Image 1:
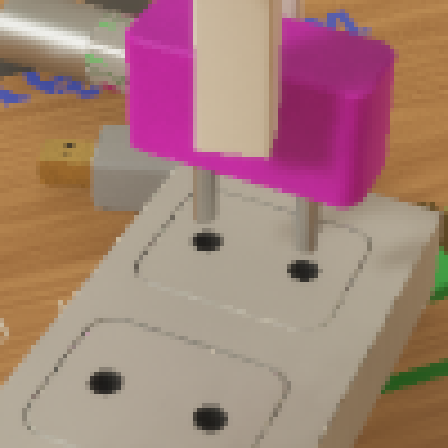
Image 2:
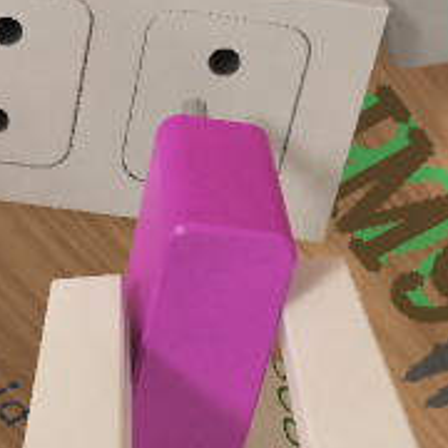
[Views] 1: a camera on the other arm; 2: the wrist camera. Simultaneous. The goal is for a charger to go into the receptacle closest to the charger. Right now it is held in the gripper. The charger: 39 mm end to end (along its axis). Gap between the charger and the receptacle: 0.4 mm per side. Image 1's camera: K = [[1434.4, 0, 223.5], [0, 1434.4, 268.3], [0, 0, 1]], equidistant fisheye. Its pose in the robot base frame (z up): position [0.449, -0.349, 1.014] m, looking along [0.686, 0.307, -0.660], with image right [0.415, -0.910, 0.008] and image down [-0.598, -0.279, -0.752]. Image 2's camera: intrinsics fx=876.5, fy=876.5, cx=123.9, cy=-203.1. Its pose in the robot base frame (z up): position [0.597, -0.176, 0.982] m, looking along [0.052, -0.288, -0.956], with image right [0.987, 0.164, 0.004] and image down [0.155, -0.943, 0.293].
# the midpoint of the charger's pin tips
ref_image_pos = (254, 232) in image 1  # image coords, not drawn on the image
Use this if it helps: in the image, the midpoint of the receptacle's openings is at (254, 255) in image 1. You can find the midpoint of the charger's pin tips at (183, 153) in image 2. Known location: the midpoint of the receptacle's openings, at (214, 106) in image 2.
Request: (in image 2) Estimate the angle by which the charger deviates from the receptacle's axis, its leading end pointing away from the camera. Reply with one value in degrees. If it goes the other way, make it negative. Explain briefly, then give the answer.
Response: If it were straight, the charger would be seen about 39° from end-on
It's seen about 39° from end-on
Its tail end leans 39 - 39 = 0°
Answer: 0

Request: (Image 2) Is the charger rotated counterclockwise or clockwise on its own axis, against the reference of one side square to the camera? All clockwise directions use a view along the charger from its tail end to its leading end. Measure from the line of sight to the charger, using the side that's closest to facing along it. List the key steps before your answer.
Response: Across its leading end, its midline runs from (171, 151) to (195, 154)
Square to the camera, that would run from (171, 154) to (195, 152)
So it's rolled about 15° clockwise
Answer: clockwise

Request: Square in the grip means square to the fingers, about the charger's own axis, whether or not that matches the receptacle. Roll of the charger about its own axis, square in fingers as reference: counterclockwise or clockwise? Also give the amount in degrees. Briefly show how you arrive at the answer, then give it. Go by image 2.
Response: Across its leading end, its midline runs from (171, 151) to (195, 154)
Square in the fingers, that would run from (171, 154) to (195, 152)
So it's rolled about 15° clockwise
Answer: clockwise, 15 degrees

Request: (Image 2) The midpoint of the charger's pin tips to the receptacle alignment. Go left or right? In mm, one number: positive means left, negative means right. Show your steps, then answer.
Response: Leading end at (183, 153), receptacle at (214, 106)
Gap along the axis ≈ 11.0 mm
Pushed straight in, it lands at (179, 112)
Its miss has a component of 35.4 px left
Scale that way ≈ 5.44 px/mm
Offset = 35.4 / 5.44 = 6.5 mm
Answer: -6.5
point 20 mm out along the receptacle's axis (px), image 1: (257, 168)
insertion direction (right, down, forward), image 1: [-0.01, 0.75, 0.66]
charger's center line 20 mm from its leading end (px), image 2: (192, 243)
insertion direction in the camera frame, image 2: [0.00, -0.29, 0.96]
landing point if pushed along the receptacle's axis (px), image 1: (253, 279)
